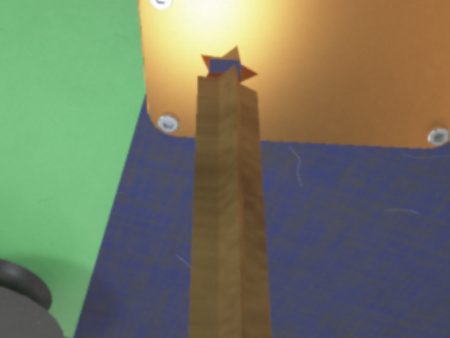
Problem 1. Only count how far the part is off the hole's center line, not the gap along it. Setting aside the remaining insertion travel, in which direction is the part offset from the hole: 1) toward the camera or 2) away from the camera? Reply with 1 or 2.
1
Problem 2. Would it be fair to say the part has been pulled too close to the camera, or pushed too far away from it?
pulled
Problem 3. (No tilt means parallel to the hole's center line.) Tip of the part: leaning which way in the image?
Left
